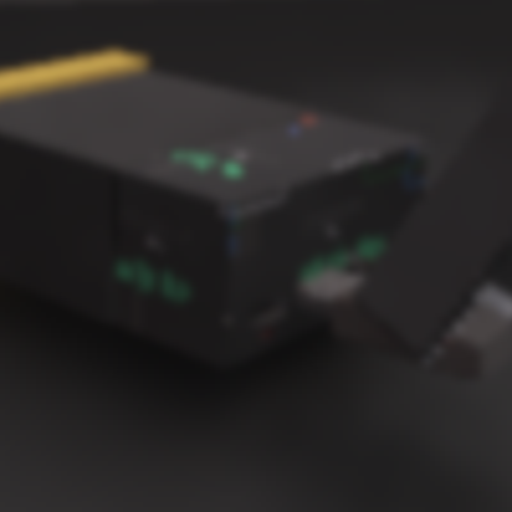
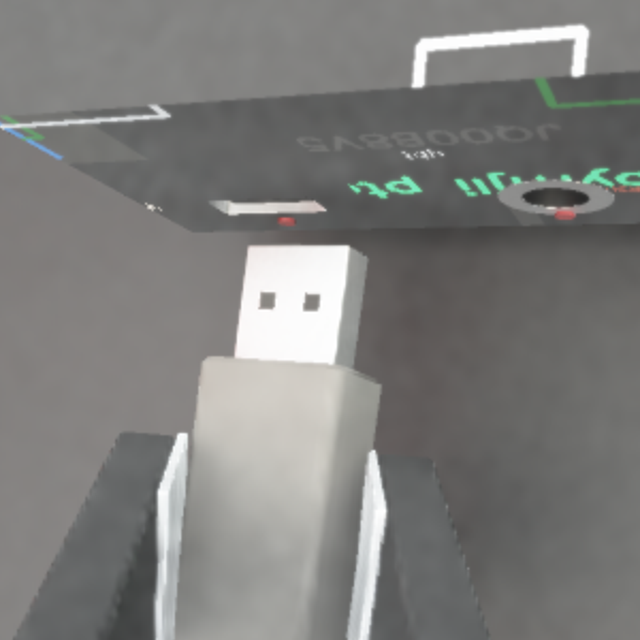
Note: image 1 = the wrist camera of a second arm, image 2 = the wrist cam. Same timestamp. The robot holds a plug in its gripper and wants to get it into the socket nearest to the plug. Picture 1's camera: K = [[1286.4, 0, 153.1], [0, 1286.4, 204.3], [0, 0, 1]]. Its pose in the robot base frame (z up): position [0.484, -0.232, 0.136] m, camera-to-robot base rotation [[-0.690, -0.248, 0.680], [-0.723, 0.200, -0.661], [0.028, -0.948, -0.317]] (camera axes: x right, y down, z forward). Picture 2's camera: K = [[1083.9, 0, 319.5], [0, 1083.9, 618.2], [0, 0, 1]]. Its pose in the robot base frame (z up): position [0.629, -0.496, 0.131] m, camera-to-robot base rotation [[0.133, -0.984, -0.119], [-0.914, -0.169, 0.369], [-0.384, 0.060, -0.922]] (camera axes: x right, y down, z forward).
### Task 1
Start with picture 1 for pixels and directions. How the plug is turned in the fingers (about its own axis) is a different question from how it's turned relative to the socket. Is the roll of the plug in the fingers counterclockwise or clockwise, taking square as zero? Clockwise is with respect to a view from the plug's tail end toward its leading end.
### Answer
Counterclockwise
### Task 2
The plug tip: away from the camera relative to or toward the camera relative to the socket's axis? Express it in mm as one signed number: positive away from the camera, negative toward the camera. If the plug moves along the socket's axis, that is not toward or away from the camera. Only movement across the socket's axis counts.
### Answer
4.5
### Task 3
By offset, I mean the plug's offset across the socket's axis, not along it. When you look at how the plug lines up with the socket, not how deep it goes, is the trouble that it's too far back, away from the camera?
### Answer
Yes
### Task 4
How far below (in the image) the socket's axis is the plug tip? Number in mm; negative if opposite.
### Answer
-8.5
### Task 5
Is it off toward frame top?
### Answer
Yes
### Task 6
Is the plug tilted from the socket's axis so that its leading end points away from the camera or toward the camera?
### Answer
Away
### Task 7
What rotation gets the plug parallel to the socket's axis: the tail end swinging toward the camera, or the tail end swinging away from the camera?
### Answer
Away
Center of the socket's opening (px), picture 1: (268, 310)
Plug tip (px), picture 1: (313, 286)
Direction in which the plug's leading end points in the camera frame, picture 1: [-0.70, -0.22, 0.68]
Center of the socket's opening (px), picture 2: (266, 206)
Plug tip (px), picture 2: (307, 250)
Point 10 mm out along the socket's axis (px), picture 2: (259, 299)
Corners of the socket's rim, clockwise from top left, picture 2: (205, 201), (310, 197), (328, 211), (226, 214)
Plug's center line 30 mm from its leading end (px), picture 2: (269, 540)
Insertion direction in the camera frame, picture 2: [0.08, -0.99, -0.10]
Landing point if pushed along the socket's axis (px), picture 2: (312, 188)
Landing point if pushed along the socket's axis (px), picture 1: (291, 279)
